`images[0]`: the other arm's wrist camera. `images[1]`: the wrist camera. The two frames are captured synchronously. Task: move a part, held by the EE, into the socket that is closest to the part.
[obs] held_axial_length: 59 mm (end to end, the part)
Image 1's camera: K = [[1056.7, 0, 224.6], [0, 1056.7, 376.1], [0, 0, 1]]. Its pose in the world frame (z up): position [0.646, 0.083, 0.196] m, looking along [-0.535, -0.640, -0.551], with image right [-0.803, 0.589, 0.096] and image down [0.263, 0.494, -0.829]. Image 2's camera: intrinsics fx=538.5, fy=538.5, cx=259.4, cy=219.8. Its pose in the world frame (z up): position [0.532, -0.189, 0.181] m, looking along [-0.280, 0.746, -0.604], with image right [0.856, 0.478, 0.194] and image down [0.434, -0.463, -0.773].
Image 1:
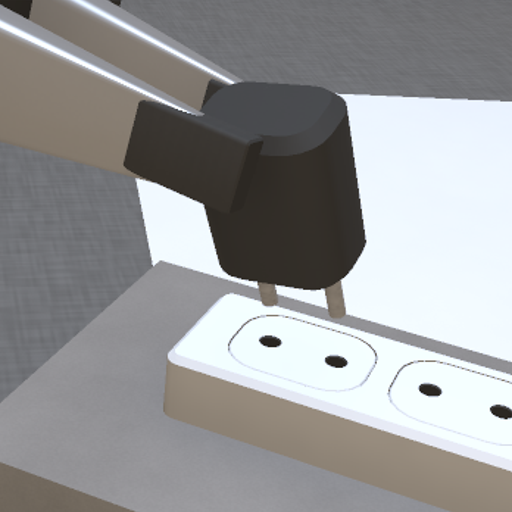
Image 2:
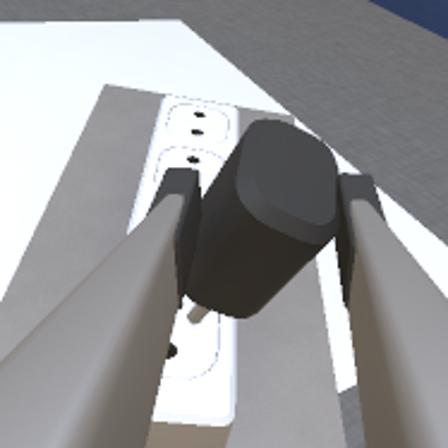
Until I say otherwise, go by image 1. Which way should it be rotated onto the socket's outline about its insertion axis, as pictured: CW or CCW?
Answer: CCW

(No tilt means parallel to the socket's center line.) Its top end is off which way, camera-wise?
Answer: Toward the camera.

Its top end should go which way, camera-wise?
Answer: Away from the camera.
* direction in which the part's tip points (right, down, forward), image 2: [-0.46, 0.56, 0.69]

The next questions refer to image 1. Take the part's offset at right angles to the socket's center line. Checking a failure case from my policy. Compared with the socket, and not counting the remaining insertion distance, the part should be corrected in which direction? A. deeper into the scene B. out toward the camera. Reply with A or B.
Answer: A

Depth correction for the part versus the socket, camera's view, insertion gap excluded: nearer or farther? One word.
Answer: farther
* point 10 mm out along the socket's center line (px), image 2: (173, 304)
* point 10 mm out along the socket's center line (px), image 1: (308, 319)

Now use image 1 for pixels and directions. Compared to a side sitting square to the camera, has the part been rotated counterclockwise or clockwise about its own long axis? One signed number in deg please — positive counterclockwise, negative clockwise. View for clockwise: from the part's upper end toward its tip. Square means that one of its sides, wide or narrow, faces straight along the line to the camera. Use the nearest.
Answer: -31

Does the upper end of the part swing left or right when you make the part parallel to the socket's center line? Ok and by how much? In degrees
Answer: 15 deg right

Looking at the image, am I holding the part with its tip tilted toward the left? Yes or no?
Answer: No
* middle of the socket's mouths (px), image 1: (303, 351)
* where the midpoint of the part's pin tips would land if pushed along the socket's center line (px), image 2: (192, 328)
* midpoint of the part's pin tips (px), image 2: (199, 291)
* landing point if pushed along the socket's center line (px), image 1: (294, 363)
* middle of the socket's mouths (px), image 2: (170, 326)
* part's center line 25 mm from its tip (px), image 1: (287, 230)
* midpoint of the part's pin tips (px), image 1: (303, 308)

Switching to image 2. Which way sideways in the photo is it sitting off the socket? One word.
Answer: right

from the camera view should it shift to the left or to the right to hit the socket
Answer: to the left
